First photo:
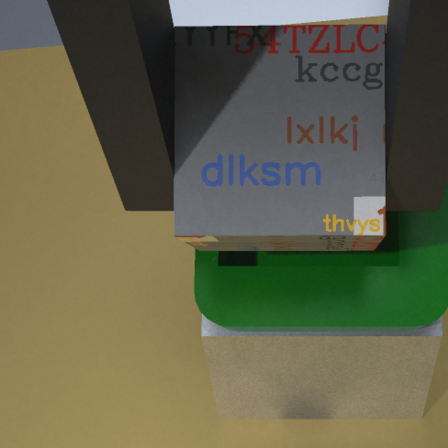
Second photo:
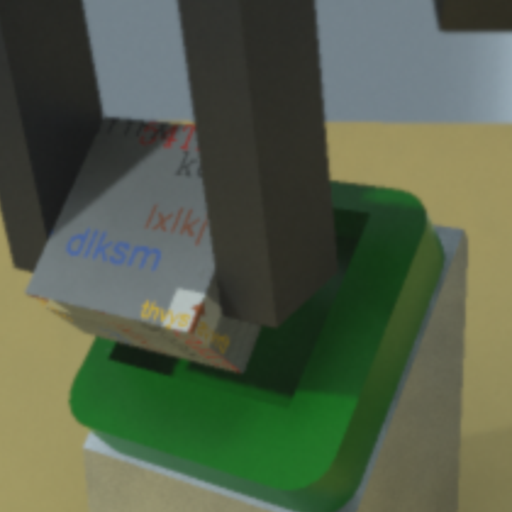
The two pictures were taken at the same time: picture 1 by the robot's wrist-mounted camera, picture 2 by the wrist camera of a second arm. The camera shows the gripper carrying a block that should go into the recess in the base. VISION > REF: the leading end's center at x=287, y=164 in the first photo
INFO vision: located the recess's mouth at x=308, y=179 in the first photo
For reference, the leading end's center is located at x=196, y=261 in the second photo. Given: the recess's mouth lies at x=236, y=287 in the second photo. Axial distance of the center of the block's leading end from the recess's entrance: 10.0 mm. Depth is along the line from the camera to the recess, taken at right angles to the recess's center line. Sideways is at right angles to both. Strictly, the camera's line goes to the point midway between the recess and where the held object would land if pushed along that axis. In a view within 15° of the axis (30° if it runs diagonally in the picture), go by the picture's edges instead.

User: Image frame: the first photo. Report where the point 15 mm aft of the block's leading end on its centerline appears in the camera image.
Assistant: x=282, y=141

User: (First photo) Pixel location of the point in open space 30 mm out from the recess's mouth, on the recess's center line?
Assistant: x=307, y=119

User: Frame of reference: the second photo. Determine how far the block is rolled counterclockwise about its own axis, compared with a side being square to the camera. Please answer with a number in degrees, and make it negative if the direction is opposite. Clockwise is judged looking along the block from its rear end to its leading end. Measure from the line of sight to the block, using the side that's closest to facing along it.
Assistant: 24.7

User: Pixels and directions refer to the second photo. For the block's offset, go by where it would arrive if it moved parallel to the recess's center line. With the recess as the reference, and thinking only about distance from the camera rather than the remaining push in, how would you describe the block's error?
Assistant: Further from the camera than the target

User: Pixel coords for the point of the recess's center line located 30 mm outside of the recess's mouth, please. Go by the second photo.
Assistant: x=175, y=209

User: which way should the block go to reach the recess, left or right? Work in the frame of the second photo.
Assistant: right

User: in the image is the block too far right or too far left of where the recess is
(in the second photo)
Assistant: too far left

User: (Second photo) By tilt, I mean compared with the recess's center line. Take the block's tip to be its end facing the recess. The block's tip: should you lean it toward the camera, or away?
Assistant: toward

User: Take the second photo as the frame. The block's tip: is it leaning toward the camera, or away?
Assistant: away

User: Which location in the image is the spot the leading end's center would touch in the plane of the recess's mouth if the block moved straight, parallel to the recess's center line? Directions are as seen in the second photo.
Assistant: x=216, y=285

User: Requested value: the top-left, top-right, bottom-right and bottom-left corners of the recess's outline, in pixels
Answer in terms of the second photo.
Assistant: x=194, y=186, x=371, y=213, x=288, y=409, x=107, y=359

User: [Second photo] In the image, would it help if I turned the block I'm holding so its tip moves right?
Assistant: No

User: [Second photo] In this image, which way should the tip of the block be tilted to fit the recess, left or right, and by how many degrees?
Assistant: Left, 5.7 degrees

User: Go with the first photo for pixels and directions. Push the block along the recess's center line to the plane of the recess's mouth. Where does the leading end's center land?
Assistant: x=289, y=181

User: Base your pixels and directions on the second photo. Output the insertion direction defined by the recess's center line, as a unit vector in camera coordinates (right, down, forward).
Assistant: [0.40, 0.52, 0.76]

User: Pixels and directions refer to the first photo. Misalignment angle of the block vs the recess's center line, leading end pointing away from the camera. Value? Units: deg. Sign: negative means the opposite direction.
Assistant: 6.0
